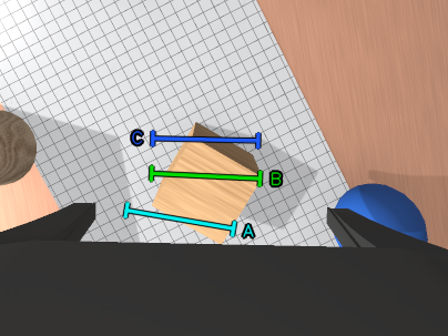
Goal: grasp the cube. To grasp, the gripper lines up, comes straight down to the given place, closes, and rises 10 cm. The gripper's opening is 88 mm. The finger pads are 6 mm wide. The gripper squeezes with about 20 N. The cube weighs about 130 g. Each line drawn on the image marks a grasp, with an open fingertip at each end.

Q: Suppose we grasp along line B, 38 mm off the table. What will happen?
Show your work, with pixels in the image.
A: Open fingertips: [151, 173] and [260, 178]
Way in: clear.
The fingers overlap it by 22 mm from their tips.
Width at the pads: 70 mm
Once gripped, the pads press on it about 25° from head-on.
Weight: about 130 g
Center of mass: [207, 177], 4 mm horizontally from the middle of where it's gripped
The pads can hold that.
Answer: It's held firmly, and lifts cleanly.
